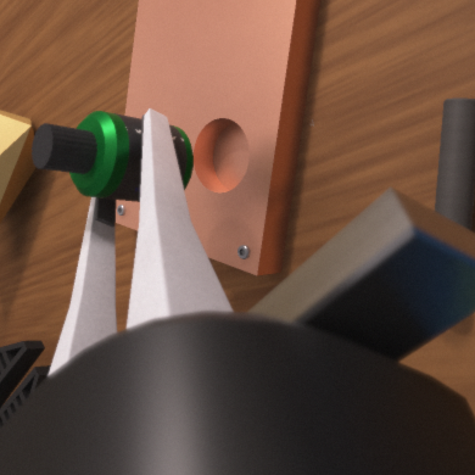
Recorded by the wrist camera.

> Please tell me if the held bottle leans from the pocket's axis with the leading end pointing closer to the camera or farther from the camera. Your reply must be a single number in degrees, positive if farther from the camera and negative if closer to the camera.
-4.1

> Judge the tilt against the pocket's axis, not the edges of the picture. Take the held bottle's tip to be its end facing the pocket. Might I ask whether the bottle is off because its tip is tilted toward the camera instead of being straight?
Yes

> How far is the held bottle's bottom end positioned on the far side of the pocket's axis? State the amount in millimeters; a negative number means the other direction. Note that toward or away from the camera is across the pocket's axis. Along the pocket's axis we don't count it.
-4

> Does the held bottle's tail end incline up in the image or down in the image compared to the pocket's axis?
Up

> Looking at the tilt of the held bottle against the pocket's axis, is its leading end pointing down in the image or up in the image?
Down

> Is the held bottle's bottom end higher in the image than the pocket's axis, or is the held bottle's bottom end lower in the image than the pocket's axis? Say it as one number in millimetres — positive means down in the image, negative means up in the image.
4
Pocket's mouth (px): (219, 155)
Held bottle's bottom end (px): (172, 165)
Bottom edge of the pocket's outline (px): (217, 192)
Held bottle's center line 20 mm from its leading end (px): (112, 156)
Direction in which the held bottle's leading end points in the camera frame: [0.81, 0.12, 0.58]
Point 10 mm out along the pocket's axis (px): (197, 153)
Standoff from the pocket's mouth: 24 mm
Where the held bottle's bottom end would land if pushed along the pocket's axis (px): (229, 168)
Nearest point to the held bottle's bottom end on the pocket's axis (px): (162, 151)
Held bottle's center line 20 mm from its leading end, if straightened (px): (114, 162)
